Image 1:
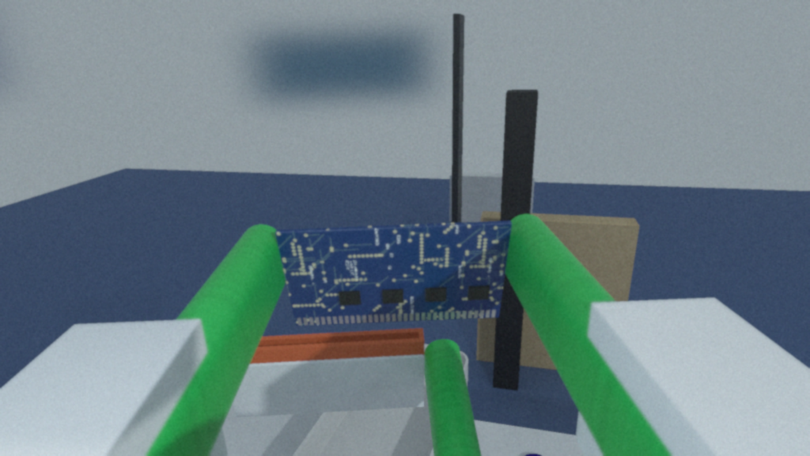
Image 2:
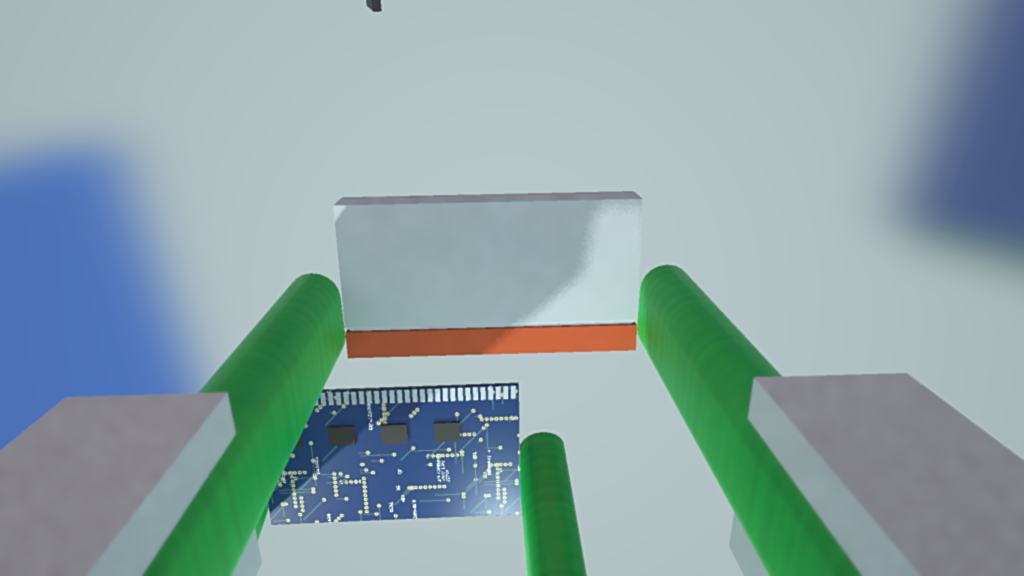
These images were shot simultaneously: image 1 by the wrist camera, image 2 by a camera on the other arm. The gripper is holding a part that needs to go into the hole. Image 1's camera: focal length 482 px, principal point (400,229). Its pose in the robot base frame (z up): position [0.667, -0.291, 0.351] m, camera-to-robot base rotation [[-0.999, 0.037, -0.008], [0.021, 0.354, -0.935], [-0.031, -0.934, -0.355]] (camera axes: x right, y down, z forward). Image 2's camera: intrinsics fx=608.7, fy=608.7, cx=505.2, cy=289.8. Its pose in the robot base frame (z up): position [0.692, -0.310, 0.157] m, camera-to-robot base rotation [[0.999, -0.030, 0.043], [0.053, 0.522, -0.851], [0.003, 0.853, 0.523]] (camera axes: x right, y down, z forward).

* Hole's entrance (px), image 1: (319,340)
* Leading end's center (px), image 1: (397,320)
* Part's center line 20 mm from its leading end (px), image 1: (395,277)
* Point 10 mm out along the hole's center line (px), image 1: (316,320)
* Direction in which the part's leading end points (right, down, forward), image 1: [0.02, 0.80, 0.60]
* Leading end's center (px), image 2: (387,387)
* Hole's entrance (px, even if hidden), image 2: (492,349)
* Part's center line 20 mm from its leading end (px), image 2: (392,455)
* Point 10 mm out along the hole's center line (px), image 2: (493,384)
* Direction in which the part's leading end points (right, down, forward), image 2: [-0.02, -0.96, -0.27]
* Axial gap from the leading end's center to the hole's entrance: 9.4 mm
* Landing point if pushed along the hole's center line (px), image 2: (384,354)
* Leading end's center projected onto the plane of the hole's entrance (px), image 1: (398,338)

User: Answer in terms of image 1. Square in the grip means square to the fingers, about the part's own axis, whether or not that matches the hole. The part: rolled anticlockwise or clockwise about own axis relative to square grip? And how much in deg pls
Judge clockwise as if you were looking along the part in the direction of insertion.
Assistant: 0°

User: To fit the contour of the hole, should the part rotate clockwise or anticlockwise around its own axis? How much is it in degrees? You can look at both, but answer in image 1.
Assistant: 1° anticlockwise
